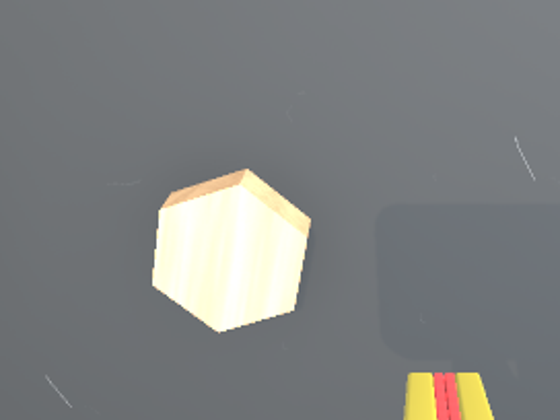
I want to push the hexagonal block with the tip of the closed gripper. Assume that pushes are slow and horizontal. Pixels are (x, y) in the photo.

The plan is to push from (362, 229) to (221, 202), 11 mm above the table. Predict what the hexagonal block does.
It slides, and turns counterclockwise by about 40° (seen from above).
